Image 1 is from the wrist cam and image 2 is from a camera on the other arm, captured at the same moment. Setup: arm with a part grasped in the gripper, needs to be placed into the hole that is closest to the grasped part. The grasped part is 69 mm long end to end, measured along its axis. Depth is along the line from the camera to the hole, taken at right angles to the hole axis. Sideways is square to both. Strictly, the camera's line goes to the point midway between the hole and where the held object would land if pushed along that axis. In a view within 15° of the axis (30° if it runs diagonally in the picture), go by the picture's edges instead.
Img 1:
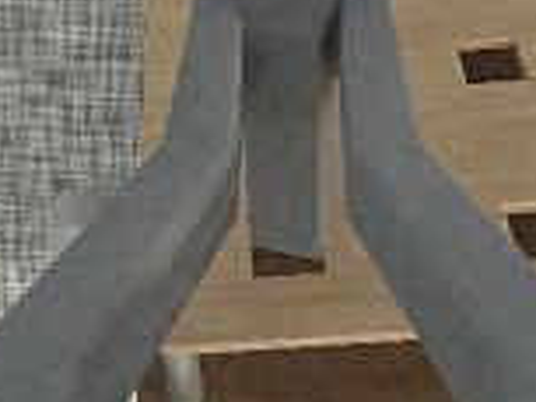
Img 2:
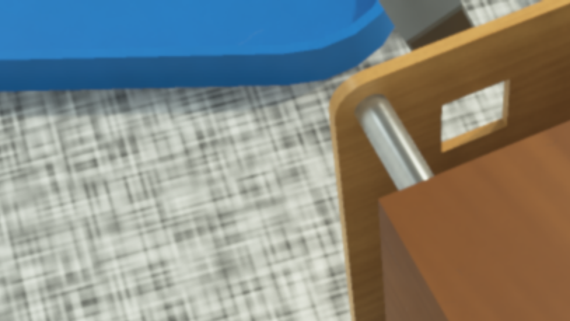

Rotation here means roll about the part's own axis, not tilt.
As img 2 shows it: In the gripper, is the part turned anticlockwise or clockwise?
anticlockwise
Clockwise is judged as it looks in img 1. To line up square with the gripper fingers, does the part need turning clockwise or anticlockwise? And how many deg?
15.7 degrees anticlockwise
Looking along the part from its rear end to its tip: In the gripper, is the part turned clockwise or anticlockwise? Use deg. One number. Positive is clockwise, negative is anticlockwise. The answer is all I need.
15.7
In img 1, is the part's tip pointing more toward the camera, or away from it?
away
